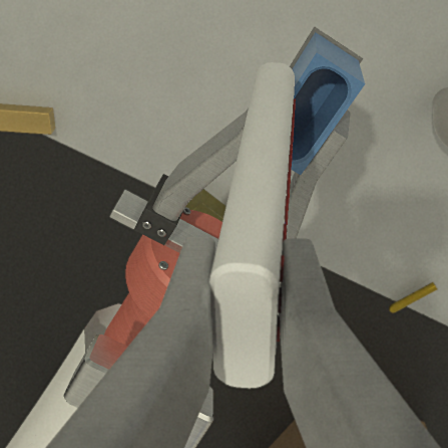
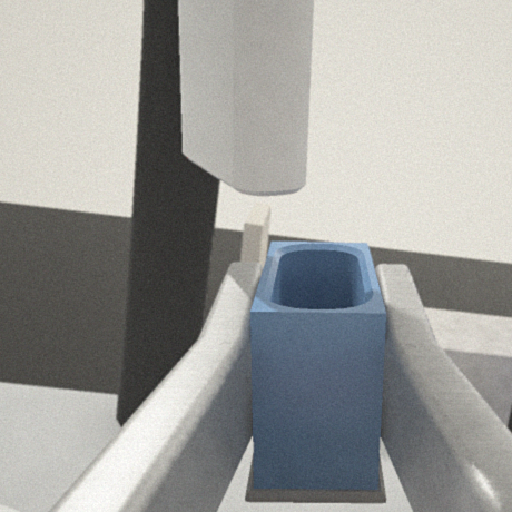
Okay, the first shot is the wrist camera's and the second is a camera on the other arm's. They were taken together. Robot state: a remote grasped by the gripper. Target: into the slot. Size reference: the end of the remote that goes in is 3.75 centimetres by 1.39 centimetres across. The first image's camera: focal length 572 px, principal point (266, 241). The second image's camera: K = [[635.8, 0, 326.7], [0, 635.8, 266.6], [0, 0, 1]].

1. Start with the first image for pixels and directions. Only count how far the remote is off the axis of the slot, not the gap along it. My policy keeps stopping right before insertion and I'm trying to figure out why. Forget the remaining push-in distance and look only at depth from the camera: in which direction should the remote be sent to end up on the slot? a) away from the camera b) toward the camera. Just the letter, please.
a
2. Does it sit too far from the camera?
No.
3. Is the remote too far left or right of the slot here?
left
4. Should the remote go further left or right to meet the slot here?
right
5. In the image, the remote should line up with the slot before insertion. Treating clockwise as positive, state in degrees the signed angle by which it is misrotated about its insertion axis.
-29.3°
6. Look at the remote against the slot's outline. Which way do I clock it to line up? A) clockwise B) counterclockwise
A
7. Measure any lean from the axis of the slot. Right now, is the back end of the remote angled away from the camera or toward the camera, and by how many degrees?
Away from the camera, 5.1 degrees
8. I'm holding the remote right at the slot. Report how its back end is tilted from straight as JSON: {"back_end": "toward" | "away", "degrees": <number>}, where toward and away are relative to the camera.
{"back_end": "away", "degrees": 5.1}
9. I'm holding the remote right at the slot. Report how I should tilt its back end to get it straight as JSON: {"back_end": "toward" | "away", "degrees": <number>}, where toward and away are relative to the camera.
{"back_end": "toward", "degrees": 5.1}
